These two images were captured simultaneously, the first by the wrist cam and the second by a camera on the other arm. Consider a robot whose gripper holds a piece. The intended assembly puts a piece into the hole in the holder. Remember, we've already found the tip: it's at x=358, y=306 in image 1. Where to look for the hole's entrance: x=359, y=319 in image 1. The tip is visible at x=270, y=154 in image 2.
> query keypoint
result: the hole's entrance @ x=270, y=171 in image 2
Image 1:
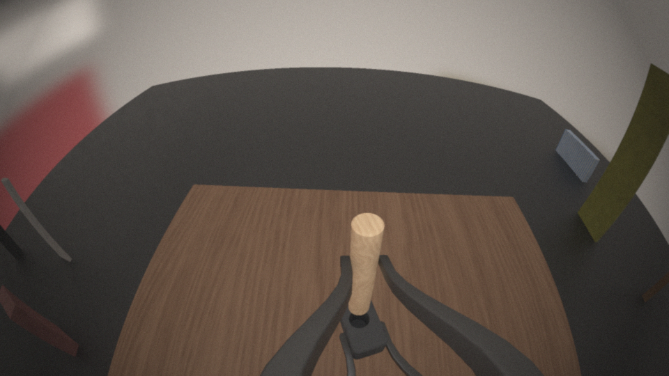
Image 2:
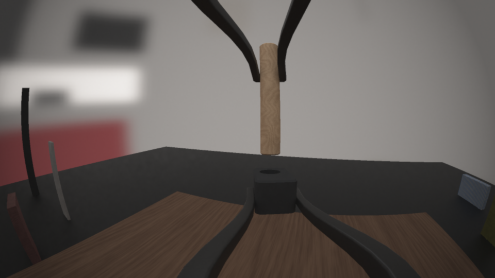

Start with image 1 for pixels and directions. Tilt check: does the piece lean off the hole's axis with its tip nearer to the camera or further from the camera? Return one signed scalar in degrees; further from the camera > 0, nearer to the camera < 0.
0
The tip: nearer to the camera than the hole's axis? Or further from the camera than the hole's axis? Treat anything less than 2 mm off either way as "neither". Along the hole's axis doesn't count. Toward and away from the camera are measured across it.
Further
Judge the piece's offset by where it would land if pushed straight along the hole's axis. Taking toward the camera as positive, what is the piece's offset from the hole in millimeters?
-4.4 mm
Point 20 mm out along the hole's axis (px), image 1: x=361, y=307
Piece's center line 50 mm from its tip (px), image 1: x=363, y=263
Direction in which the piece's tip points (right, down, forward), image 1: [0.03, 0.80, 0.60]
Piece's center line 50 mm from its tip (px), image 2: x=269, y=82
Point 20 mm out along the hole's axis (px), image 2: x=270, y=141
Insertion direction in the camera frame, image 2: [0.00, 1.00, 0.03]
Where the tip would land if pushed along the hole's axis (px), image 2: x=270, y=170
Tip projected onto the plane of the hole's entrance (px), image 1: x=357, y=313
